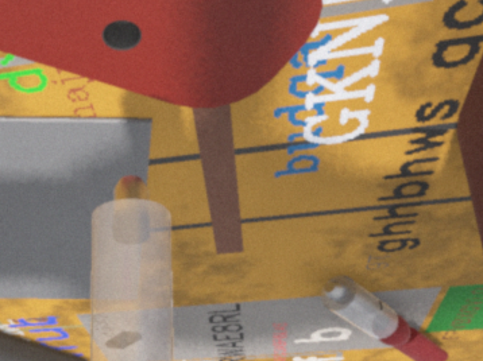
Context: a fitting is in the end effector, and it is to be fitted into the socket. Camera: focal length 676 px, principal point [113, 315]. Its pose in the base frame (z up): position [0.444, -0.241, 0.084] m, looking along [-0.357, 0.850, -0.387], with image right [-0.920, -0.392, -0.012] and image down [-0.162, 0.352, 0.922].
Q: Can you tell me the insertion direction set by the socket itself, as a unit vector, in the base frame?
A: [0.00, 0.00, -1.00]

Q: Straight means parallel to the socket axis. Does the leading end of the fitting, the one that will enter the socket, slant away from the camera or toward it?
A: toward

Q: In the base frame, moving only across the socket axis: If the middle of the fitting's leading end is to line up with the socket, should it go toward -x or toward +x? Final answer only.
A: +x

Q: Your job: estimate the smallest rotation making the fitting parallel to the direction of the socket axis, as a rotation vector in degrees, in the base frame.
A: [5, 3, 0]
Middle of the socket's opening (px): [121, 35]
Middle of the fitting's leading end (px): [131, 181]
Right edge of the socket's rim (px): [140, 35]
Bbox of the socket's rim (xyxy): [103, 21, 140, 49]
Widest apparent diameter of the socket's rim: 37 px
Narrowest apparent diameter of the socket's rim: 28 px
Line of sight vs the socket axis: 44.7°
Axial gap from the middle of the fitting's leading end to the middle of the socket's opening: 26 mm
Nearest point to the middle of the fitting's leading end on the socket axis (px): [120, 181]
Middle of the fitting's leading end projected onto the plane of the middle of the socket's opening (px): [131, 35]
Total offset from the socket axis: 1 mm
